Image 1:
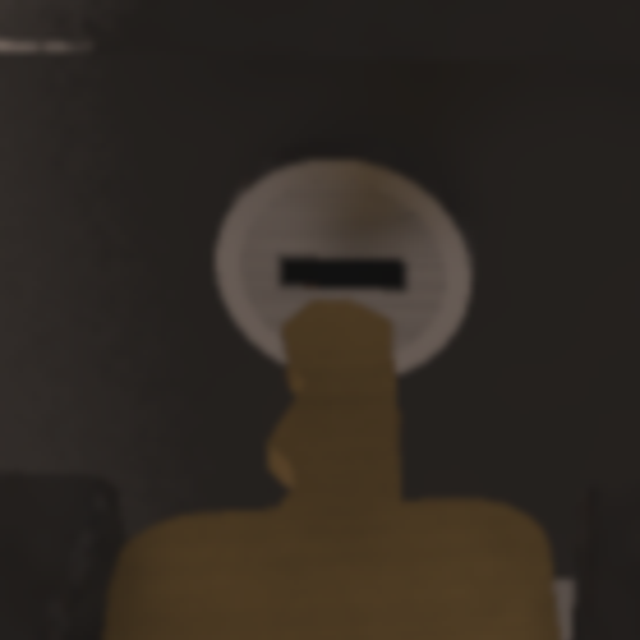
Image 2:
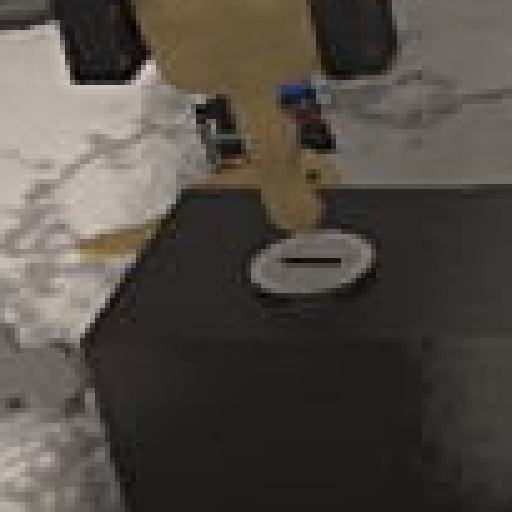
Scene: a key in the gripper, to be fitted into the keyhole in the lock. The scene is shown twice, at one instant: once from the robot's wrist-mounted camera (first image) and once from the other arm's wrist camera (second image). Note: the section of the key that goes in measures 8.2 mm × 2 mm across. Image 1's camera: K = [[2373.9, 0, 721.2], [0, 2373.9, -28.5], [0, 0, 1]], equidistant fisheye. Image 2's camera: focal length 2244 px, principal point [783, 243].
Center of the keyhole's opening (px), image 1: [342, 273]
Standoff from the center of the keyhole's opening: 5 mm
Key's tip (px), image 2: [307, 232]
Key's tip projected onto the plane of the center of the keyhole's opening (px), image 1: [340, 273]
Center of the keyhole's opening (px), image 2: [312, 262]
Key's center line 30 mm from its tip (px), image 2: [240, 45]
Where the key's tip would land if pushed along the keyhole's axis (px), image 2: [313, 262]
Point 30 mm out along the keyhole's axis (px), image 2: [274, 75]
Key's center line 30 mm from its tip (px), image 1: [331, 589]
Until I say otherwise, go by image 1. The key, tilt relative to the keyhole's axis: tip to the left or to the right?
Left
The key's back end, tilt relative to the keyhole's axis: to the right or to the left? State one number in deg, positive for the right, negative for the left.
7
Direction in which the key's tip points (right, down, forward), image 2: [0.20, 0.85, 0.49]
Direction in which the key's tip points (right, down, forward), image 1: [-0.14, -0.39, 0.91]
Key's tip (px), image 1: [330, 311]
